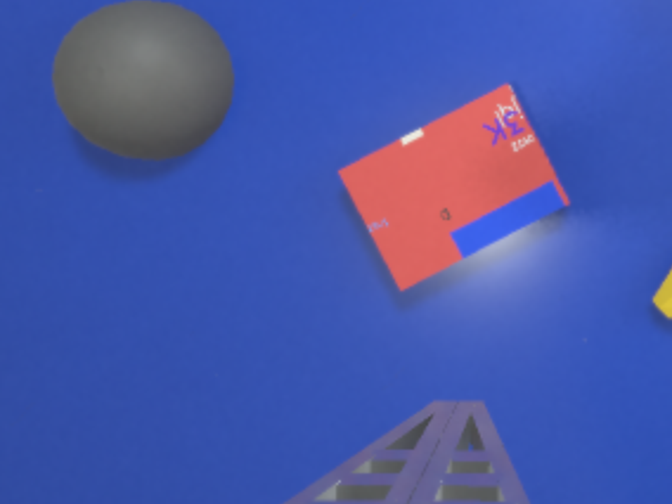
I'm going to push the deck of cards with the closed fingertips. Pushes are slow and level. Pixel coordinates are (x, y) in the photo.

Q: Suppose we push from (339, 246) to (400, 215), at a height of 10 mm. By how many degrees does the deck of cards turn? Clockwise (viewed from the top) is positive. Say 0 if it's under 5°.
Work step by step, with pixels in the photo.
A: In the photo, it goes mostly right.
The center of mass is at (457, 185).
The push's line passes through the center of mass.
Pushing right, through the center of mass, slides it with almost no turn.
Answer: 0
